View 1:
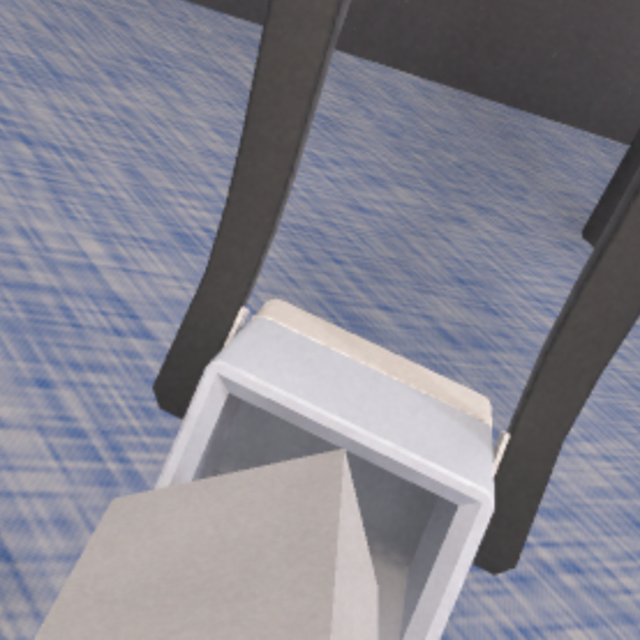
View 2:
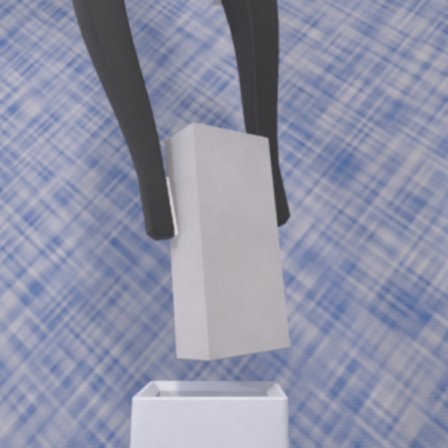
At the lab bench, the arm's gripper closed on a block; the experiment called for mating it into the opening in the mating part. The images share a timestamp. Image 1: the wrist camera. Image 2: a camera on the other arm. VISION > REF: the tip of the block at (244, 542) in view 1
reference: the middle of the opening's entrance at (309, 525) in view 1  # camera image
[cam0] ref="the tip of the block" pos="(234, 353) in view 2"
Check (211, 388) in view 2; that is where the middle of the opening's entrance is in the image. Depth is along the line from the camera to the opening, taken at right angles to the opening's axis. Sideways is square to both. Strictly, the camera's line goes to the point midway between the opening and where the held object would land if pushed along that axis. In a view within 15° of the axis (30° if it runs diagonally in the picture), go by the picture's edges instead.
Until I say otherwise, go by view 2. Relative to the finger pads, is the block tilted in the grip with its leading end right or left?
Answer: Left

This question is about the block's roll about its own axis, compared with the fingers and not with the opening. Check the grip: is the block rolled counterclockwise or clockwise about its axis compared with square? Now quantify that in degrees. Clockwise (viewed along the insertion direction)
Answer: Counterclockwise, 13°

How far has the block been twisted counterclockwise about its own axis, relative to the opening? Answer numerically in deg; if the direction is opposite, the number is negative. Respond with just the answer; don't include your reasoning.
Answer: 37

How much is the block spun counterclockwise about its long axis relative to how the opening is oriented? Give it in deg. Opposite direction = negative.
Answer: 37

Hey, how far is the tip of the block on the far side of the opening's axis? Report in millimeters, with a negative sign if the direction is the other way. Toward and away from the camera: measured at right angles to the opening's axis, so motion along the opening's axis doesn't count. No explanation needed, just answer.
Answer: 1.7

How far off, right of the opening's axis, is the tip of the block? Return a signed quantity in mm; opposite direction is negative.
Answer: 5.8

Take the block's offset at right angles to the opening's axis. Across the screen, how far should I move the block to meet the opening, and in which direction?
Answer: 5.8 mm to the left

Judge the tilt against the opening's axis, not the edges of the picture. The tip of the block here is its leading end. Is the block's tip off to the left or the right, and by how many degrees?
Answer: The right, 5°
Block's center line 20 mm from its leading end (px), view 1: (223, 622)
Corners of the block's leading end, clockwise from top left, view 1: (113, 497), (344, 447), (378, 587), (144, 636)
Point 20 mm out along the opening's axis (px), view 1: (284, 592)
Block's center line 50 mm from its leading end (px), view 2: (219, 170)
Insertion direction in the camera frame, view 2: [0.00, 0.98, -0.21]
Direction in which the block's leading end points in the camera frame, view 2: [0.08, 0.98, -0.21]
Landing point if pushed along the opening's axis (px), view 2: (234, 387)
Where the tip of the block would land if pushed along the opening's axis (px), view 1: (257, 516)
